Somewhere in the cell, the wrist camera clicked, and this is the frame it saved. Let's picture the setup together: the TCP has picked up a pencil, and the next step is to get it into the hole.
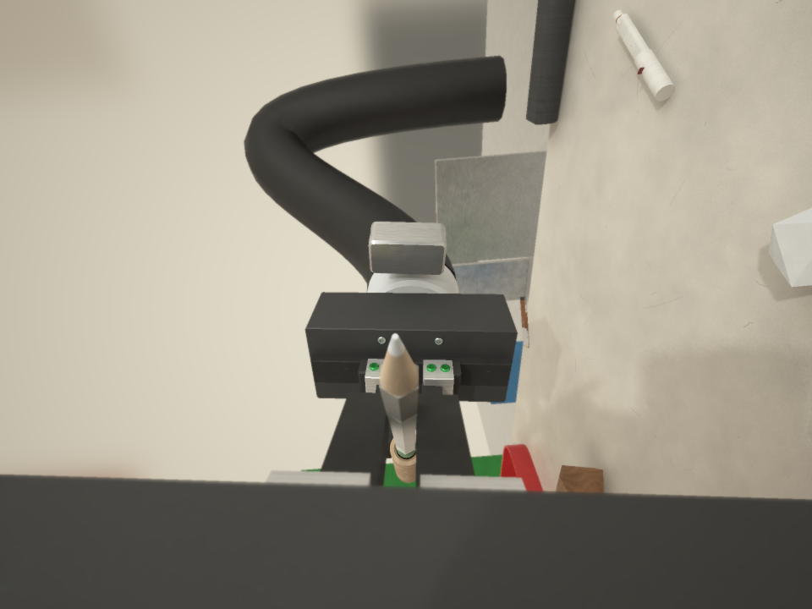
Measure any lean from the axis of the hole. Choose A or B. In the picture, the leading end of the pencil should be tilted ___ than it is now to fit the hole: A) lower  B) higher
A
